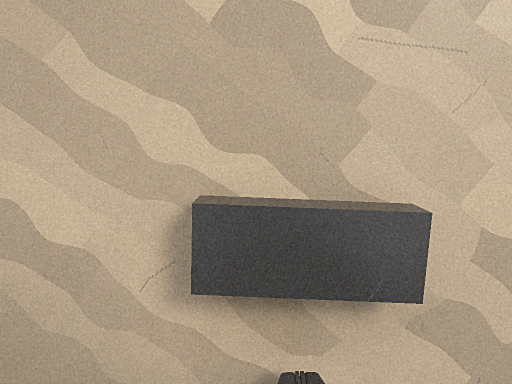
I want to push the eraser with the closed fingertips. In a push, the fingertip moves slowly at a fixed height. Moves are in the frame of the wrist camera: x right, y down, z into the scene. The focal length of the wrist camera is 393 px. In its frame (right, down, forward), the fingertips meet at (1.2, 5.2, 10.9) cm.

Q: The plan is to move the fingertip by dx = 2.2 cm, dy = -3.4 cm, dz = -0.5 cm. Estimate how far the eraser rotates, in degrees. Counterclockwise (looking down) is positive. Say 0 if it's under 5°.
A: 20
